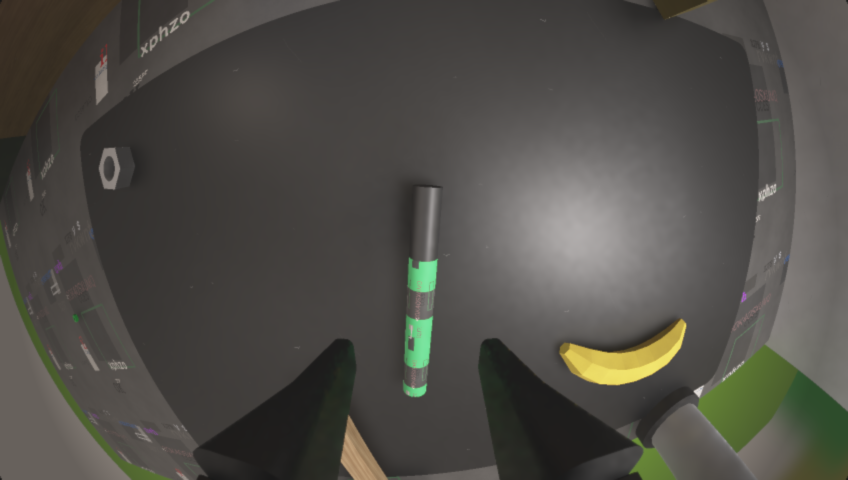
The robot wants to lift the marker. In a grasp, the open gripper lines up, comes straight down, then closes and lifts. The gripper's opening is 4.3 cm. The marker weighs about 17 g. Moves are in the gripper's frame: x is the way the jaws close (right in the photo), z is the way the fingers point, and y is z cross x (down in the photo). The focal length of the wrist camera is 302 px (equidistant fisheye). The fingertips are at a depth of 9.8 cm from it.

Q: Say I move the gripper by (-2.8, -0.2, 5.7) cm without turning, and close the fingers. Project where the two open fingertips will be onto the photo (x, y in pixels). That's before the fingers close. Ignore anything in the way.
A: (322, 283) and (404, 284)

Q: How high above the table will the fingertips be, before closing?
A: 2.9 cm

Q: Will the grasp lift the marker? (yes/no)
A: no
